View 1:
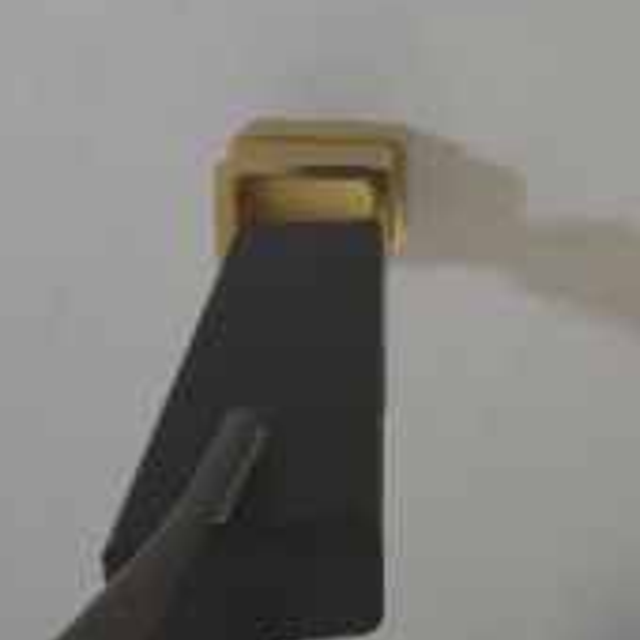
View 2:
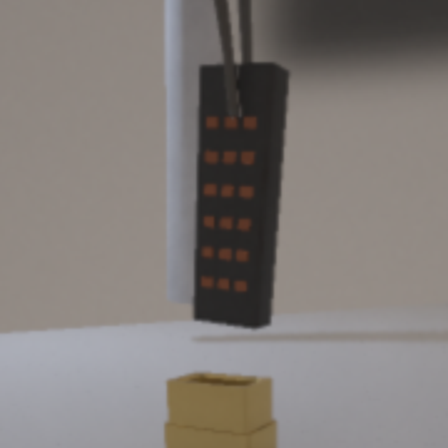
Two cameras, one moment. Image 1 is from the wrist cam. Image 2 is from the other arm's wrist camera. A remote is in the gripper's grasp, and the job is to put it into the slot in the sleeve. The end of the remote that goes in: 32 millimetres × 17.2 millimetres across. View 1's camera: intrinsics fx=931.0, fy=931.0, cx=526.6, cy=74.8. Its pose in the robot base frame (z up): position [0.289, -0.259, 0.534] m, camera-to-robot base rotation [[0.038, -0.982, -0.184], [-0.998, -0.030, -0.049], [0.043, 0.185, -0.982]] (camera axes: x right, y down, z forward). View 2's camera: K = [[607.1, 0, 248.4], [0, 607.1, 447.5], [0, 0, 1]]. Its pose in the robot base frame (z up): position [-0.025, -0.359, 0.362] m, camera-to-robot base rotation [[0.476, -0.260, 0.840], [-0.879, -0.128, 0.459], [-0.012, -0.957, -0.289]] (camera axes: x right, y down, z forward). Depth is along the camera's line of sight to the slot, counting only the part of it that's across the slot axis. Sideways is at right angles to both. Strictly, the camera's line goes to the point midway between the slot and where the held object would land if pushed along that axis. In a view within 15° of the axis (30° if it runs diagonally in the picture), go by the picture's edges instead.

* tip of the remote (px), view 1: [311, 257]
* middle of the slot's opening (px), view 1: [302, 218]
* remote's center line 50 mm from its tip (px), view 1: [287, 380]
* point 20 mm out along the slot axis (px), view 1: [284, 248]
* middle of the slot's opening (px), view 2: [219, 379]
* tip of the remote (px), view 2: [232, 322]
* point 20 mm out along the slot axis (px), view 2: [218, 335]
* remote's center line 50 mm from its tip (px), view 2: [238, 199]
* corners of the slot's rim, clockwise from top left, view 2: [177, 379], [199, 373], [261, 378], [241, 385]
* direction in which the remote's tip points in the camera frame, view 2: [-0.06, 0.93, 0.37]
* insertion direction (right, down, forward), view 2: [0.01, 0.96, 0.29]
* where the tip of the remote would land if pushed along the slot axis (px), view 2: [233, 380]
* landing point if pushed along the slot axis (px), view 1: [330, 218]
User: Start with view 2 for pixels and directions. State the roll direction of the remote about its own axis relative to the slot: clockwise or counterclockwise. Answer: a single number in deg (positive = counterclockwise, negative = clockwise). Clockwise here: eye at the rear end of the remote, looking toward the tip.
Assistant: 2
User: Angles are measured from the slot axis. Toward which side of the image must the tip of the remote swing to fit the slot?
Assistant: Right
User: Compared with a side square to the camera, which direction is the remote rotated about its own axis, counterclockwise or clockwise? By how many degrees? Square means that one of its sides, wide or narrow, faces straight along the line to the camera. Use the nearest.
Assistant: clockwise, 28°
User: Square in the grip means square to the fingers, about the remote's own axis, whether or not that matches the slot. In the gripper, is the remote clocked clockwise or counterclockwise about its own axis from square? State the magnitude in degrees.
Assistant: clockwise, 11°
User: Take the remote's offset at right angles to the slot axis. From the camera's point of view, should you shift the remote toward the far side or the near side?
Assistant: The far side
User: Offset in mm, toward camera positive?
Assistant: 3.4 mm
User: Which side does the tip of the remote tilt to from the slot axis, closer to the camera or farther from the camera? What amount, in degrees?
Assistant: farther, 5°
